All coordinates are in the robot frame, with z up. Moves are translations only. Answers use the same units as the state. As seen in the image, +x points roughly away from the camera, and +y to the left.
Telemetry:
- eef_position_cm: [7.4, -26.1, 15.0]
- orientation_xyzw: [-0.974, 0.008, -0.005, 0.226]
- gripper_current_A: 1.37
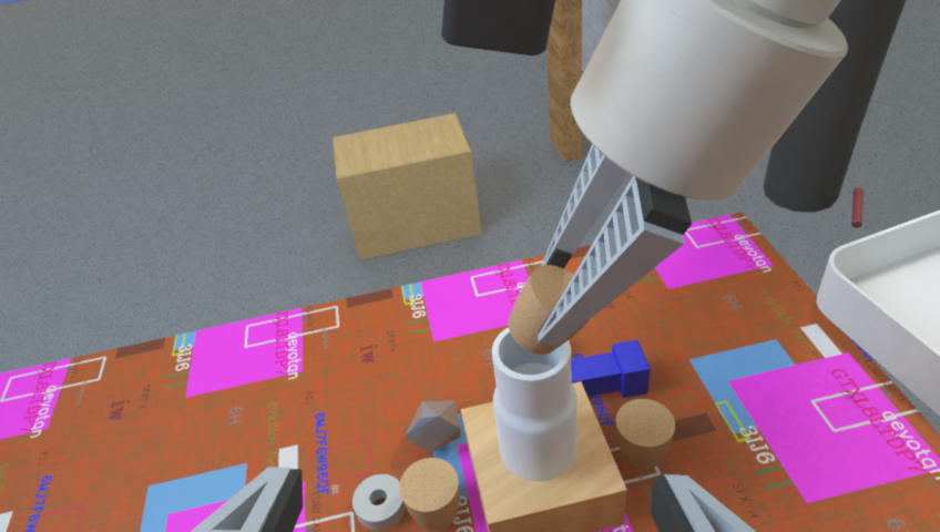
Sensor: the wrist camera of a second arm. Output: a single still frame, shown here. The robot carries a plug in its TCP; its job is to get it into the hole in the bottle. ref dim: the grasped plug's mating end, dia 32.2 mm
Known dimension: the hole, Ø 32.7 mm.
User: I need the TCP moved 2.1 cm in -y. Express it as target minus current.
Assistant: [0.0, -2.1, 0.0]
